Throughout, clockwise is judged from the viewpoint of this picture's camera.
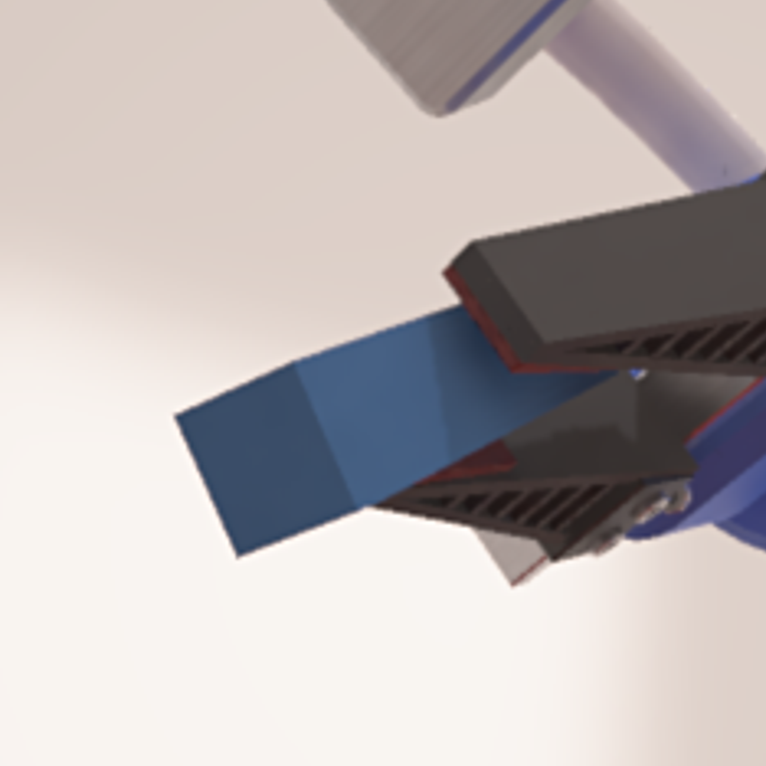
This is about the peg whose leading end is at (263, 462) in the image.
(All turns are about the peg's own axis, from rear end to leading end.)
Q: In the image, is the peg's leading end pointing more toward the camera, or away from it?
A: toward
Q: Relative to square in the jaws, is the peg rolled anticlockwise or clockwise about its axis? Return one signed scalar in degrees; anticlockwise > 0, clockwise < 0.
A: -18.1
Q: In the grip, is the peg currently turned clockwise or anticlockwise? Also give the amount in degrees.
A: 18.1 degrees clockwise
